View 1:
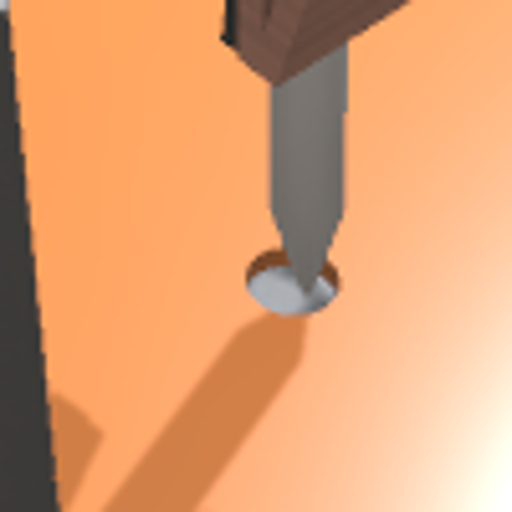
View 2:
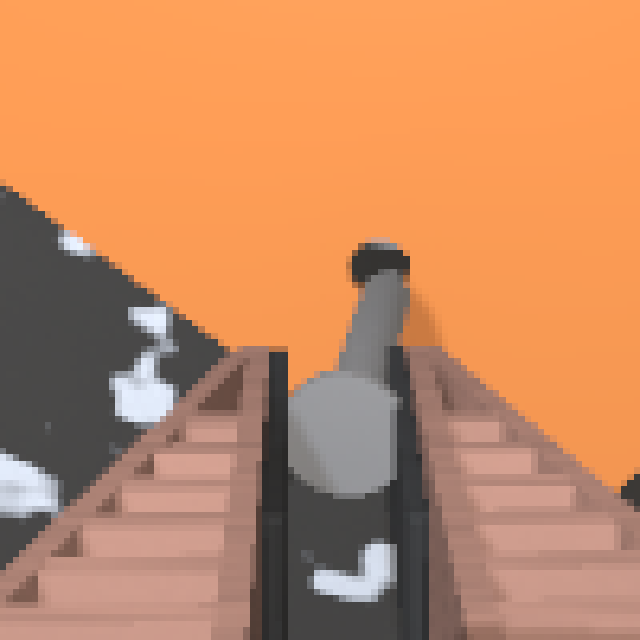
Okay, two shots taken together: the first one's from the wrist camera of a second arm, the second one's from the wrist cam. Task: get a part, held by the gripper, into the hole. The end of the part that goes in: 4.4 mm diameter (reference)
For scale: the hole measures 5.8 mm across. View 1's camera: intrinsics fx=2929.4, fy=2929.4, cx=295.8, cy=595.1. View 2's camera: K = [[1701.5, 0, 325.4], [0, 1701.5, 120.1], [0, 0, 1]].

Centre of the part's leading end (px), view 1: (307, 291)
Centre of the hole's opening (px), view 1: (292, 280)
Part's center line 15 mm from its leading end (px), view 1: (307, 93)
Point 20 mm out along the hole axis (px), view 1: (319, 27)
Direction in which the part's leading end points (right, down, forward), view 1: [0.00, 0.67, 0.75]
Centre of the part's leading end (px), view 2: (393, 270)
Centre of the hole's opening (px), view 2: (379, 268)
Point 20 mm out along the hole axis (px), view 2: (376, 352)
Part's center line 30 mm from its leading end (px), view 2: (353, 405)
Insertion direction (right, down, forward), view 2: [0.04, -0.26, 0.96]
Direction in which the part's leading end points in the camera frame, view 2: [0.14, -0.26, 0.96]
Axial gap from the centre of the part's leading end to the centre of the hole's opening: 0.2 mm
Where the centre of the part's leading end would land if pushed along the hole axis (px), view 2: (393, 270)
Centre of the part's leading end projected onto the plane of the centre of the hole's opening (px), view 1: (306, 293)

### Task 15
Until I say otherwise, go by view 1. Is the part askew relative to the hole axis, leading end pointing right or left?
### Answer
Right

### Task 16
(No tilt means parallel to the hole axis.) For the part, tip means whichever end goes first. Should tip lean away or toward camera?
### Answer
away

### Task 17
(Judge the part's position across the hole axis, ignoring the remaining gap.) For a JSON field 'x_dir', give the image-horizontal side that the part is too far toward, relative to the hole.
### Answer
right

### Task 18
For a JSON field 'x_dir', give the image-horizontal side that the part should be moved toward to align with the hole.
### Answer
left

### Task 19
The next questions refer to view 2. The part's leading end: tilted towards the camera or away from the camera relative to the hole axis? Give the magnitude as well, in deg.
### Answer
Towards, 0.2 degrees

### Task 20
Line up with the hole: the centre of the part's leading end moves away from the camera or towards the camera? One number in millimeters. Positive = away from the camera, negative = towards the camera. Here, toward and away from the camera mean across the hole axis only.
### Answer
-0.1
